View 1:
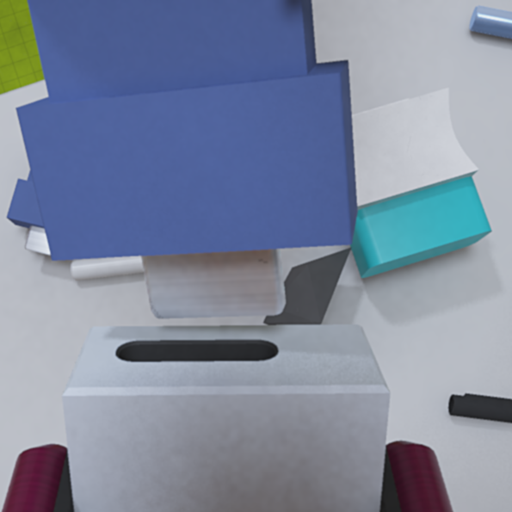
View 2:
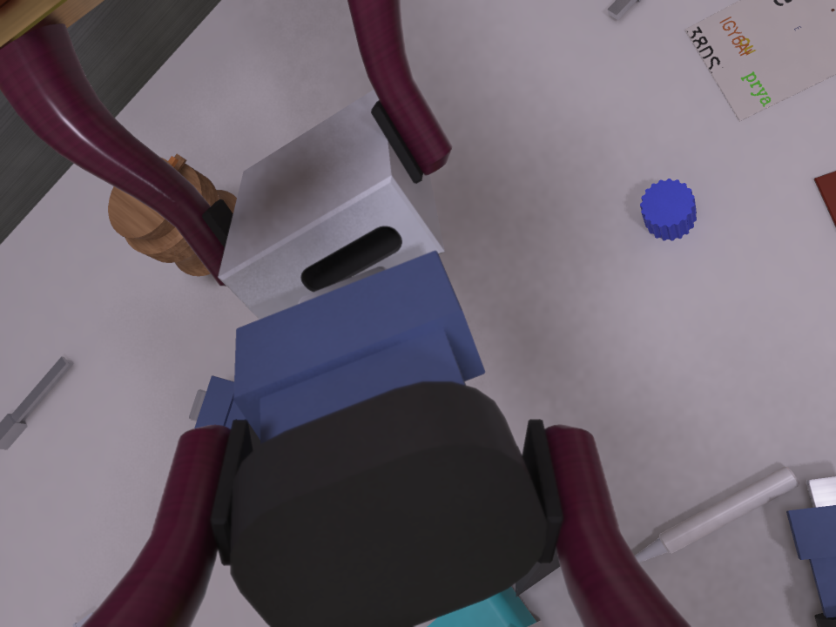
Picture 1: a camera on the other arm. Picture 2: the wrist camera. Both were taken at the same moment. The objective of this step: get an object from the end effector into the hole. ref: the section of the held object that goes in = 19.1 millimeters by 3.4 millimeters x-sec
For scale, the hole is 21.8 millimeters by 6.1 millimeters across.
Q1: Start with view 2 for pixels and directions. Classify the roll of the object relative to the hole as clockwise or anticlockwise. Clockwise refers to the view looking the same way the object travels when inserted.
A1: Clockwise
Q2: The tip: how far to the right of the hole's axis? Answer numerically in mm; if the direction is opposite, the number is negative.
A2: -1.4
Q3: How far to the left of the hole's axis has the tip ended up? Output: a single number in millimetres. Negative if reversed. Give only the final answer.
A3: 1.4
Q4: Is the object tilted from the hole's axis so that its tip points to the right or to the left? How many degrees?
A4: 6° left
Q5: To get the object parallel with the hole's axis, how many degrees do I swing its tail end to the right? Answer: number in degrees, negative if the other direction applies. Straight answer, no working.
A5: -6
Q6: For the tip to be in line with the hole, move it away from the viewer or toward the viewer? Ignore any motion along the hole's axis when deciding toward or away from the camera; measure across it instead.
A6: Toward
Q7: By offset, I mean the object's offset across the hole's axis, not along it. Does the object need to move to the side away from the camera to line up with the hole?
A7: No
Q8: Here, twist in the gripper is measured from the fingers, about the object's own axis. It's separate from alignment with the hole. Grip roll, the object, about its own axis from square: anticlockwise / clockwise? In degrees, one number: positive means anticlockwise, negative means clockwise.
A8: 20
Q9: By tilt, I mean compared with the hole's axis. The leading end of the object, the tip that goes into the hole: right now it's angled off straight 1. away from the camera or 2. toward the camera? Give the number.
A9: 1
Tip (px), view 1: (218, 312)
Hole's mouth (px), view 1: (197, 350)
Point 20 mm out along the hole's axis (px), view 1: (193, 210)
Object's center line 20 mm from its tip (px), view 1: (197, 170)
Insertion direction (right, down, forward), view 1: [0.00, 0.92, 0.39]
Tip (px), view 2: (343, 287)
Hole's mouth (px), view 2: (350, 260)
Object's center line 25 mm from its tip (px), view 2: (358, 364)
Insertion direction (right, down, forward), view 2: [-0.08, -0.61, 0.79]
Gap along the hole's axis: 4.9 mm
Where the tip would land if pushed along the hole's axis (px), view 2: (344, 273)
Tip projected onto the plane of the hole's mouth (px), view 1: (218, 344)
